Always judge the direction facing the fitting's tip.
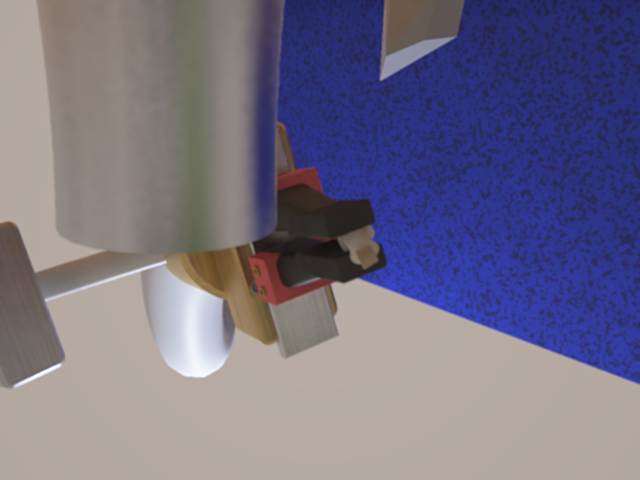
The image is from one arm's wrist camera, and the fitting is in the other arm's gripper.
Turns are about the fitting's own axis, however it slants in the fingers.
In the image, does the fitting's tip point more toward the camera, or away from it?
Toward
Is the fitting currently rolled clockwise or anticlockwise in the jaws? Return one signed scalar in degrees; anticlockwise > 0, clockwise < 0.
+14.0
